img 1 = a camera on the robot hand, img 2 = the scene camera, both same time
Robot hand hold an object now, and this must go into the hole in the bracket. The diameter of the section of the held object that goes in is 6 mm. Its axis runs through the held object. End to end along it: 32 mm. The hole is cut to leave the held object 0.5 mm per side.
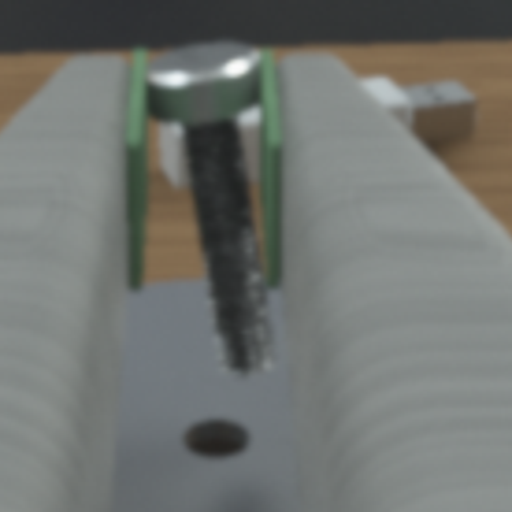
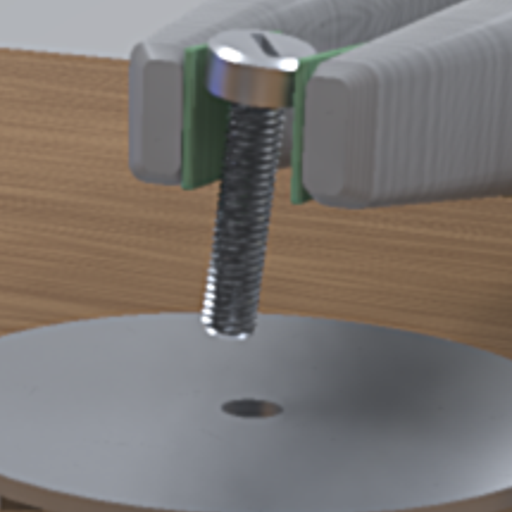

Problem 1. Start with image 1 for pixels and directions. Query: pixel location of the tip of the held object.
(248, 363)
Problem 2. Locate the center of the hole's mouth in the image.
(216, 438)
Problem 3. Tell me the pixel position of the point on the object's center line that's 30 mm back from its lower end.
(201, 74)
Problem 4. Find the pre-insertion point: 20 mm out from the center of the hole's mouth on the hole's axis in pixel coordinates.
(216, 260)
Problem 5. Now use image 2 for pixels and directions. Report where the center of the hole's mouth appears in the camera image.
(251, 408)
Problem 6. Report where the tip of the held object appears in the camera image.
(228, 328)
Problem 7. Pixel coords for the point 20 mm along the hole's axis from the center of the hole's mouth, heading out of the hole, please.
(258, 229)
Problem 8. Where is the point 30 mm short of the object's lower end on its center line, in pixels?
(262, 60)
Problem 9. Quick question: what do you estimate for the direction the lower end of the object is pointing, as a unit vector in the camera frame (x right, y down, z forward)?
[-0.14, 0.87, 0.48]
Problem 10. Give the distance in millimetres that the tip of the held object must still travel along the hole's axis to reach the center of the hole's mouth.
8.6 mm
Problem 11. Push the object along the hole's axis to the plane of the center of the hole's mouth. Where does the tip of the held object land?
(226, 403)
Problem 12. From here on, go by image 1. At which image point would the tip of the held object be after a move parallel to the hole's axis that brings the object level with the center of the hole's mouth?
(248, 438)
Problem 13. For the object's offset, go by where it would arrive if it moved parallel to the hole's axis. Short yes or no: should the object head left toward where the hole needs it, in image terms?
Yes
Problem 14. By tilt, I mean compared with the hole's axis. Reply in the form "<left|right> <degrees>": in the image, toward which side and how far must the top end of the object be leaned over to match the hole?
right 9
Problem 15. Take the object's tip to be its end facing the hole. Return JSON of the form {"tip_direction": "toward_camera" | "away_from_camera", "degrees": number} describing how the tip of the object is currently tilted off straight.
{"tip_direction": "toward_camera", "degrees": 6}
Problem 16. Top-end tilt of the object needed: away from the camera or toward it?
The top end needs tilting 6° toward the camera.
